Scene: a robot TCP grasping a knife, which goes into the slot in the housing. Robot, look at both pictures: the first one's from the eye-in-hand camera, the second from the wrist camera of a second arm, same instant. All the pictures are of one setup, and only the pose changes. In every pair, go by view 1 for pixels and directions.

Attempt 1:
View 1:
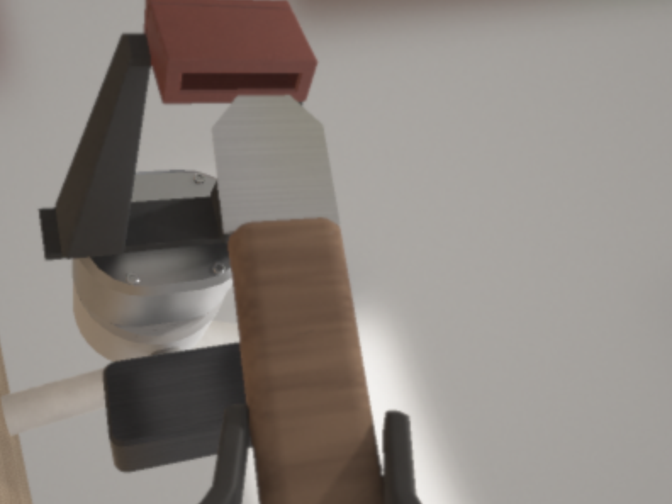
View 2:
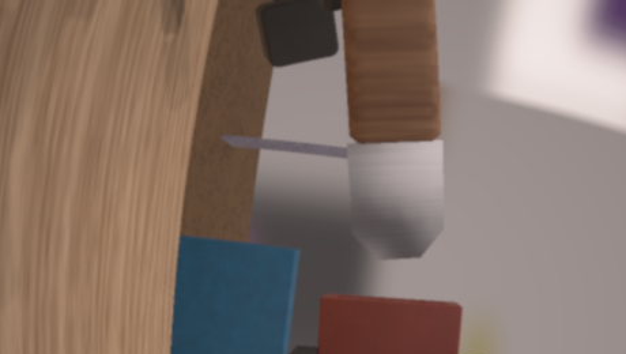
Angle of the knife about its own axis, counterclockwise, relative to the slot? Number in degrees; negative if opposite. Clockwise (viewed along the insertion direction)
7
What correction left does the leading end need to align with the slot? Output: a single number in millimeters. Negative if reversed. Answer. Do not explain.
3.6
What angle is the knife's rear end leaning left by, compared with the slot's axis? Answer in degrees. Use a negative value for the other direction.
12
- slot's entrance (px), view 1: (241, 83)
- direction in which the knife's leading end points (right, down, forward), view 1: [-0.15, -0.94, 0.29]
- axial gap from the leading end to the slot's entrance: 11.1 mm

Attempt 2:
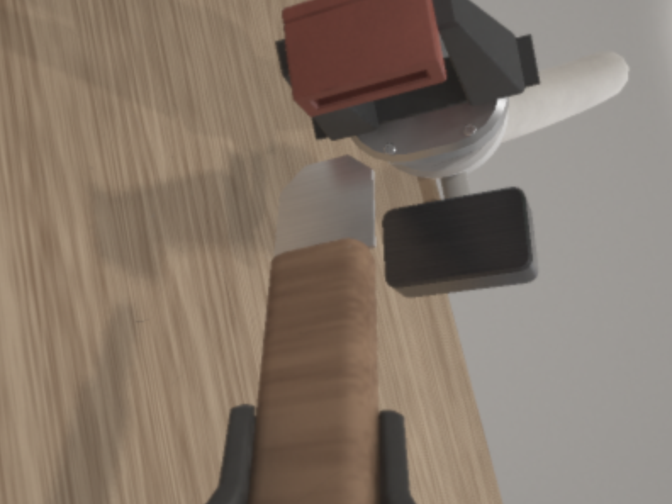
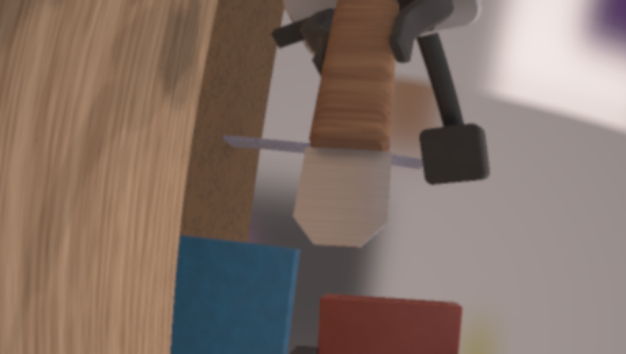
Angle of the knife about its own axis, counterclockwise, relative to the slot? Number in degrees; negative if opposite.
1
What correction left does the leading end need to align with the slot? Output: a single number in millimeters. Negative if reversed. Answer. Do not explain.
-13.5
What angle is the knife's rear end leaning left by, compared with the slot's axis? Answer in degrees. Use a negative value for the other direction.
6
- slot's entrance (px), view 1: (369, 90)
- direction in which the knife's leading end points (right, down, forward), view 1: [0.03, -0.79, 0.61]
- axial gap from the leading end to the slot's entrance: 13.5 mm

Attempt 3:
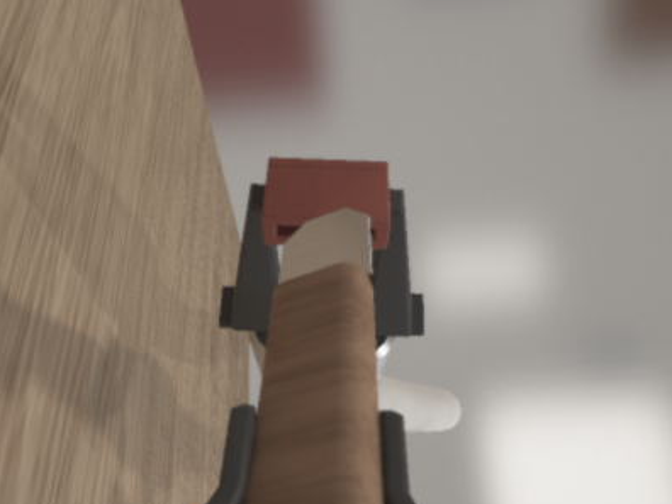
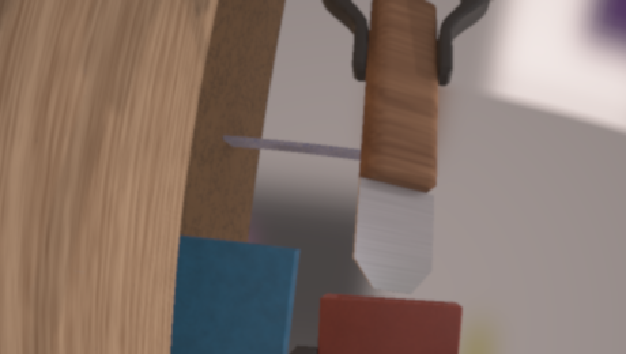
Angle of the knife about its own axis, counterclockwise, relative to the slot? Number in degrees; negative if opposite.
26
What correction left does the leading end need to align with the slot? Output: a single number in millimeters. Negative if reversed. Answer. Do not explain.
0.1
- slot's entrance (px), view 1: (325, 233)
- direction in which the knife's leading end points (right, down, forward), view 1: [0.03, -0.61, 0.79]
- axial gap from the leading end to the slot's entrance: 1.5 mm
